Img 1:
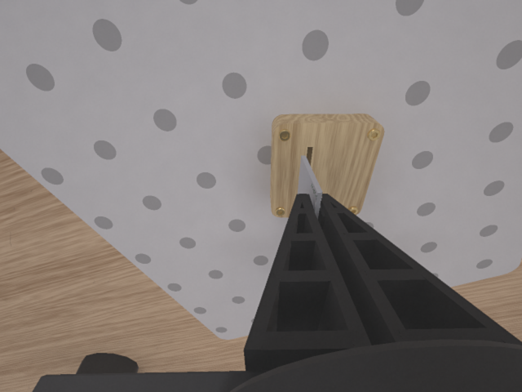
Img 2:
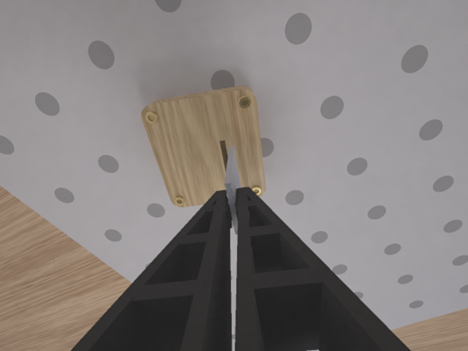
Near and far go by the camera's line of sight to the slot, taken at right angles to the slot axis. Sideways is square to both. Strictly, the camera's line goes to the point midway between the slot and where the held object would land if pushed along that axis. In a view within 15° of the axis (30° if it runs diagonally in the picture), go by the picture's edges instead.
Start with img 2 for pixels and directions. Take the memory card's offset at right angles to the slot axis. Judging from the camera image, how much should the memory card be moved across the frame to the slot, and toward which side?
4.7 mm toward the left

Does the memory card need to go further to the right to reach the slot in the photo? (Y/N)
N

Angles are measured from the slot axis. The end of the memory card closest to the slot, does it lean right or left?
It leans right.

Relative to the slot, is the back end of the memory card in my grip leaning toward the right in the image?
No

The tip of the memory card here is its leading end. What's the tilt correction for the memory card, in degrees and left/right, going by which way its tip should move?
2° left

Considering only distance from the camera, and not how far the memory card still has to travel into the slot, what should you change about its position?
Move it farther from the camera

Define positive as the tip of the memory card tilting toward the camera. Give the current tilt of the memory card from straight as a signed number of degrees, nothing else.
2
